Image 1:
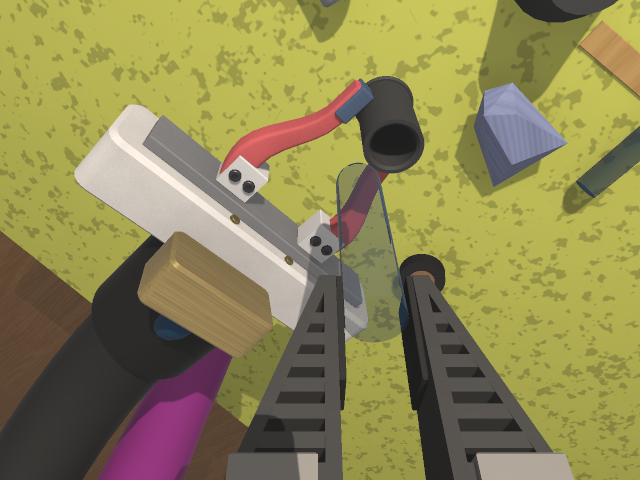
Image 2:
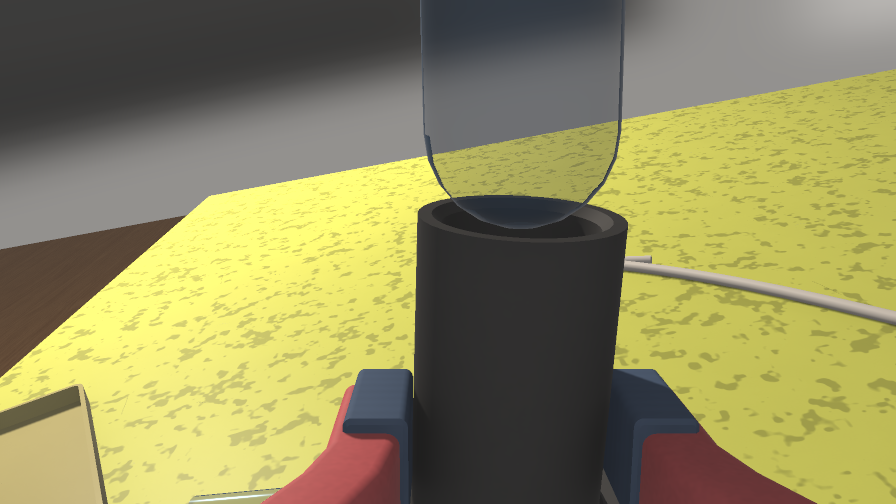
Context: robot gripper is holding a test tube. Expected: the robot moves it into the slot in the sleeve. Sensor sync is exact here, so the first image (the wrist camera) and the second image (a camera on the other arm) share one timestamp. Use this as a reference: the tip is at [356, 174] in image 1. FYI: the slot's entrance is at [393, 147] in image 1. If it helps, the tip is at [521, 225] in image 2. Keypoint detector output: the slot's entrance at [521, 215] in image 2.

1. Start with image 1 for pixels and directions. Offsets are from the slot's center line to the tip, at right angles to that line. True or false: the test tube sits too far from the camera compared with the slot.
True
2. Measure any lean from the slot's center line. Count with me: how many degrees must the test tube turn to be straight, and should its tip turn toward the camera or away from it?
4 degrees, toward the camera.
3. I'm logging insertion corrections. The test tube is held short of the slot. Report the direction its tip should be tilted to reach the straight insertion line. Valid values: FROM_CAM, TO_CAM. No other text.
TO_CAM
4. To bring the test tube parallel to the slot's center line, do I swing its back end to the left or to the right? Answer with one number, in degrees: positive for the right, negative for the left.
-1
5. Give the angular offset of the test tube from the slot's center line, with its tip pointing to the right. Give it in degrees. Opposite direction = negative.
-1
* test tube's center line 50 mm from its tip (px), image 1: [366, 250]
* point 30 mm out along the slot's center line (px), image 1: [404, 191]
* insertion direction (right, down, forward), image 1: [0.00, -0.65, 0.76]
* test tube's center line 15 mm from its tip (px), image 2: [521, 55]
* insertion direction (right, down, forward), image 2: [-0.03, 0.96, 0.28]
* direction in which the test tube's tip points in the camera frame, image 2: [0.02, 0.97, 0.23]
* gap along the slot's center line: 3 mm
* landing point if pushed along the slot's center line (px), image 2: [519, 256]
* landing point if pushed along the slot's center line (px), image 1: [356, 170]
